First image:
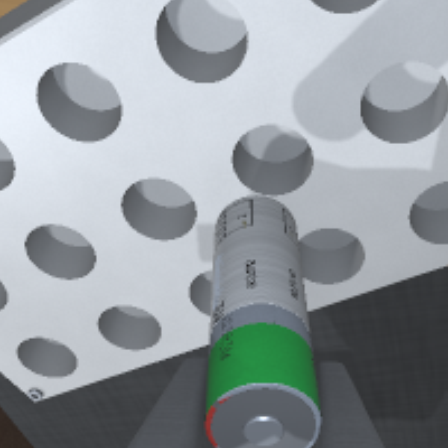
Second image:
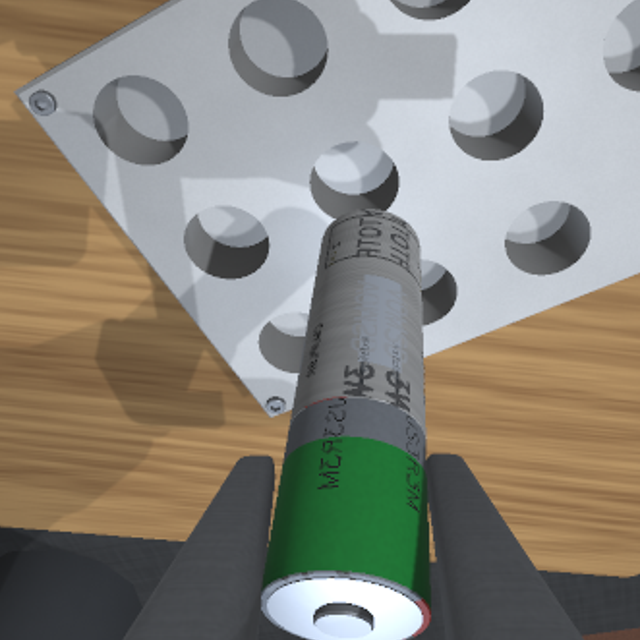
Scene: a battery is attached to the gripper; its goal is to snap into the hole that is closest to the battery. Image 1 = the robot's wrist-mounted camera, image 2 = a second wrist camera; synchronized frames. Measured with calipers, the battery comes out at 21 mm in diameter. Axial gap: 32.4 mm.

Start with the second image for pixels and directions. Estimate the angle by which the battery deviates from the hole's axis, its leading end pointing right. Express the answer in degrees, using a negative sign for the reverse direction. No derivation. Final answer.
5.0
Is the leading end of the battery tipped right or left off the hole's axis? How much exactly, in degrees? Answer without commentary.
5.0° right
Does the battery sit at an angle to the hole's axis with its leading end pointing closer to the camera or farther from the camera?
Closer
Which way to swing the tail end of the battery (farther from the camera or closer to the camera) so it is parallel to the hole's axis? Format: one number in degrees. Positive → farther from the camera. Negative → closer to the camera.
-8.3
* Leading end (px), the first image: (255, 232)
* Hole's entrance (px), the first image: (272, 161)
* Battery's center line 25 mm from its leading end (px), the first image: (257, 287)
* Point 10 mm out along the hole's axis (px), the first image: (271, 181)
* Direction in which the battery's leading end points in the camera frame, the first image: [-0.01, -0.64, 0.77]
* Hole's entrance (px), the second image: (354, 183)
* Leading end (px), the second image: (370, 248)
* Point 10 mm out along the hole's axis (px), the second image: (355, 200)
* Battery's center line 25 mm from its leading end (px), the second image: (364, 336)
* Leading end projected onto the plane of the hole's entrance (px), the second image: (366, 183)
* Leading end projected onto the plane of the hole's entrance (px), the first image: (262, 161)
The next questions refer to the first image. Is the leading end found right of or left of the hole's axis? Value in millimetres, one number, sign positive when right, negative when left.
-3
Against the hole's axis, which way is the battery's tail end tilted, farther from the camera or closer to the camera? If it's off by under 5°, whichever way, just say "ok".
Closer
